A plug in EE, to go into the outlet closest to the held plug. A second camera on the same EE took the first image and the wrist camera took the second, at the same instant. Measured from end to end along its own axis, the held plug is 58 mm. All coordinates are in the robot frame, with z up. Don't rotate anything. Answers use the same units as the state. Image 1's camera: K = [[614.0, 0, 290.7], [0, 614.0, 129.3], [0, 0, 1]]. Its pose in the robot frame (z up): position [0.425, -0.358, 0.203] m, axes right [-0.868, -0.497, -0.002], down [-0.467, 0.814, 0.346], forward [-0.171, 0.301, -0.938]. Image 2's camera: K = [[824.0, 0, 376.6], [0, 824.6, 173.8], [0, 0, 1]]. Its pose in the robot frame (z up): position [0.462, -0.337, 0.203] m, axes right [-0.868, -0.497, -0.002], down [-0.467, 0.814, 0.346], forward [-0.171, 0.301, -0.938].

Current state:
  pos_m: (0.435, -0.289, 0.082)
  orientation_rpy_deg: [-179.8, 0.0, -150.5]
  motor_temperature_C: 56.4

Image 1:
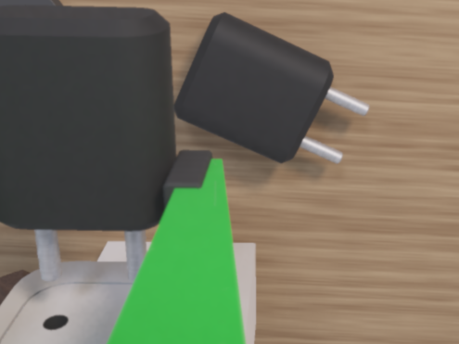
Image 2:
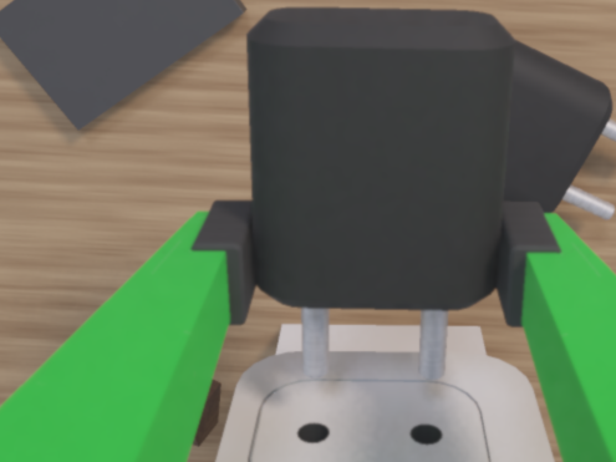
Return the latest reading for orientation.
[-179.8, 0.0, -150.5]

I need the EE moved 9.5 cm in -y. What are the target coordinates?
(0.435, -0.384, 0.082)

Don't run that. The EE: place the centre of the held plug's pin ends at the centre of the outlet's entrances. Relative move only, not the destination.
(-0.005, 0.010, 0.000)
